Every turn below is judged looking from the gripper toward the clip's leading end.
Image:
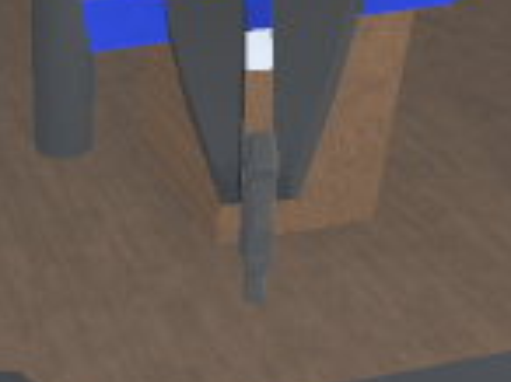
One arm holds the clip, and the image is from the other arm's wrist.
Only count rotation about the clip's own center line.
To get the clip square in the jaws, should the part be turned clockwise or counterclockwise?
Clockwise

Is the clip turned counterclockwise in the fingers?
Yes
